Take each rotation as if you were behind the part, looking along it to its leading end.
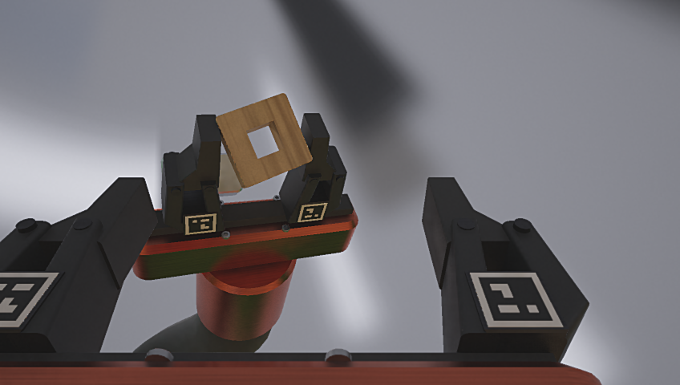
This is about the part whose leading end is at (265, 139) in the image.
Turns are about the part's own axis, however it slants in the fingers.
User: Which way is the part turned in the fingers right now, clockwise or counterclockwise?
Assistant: clockwise

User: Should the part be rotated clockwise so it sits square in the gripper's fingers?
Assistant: no
